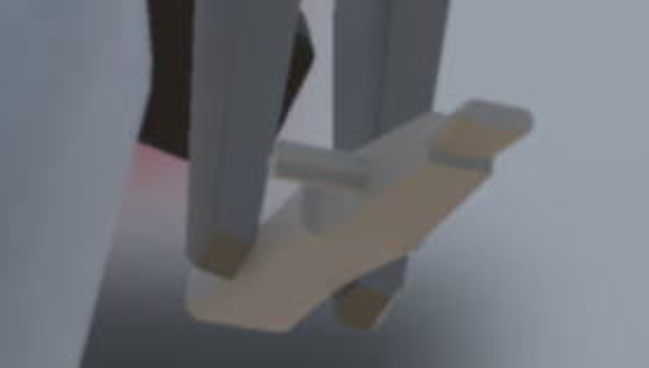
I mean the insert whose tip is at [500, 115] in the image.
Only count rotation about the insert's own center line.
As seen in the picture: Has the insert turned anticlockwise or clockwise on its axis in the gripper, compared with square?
anticlockwise
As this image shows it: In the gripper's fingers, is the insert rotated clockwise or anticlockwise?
anticlockwise
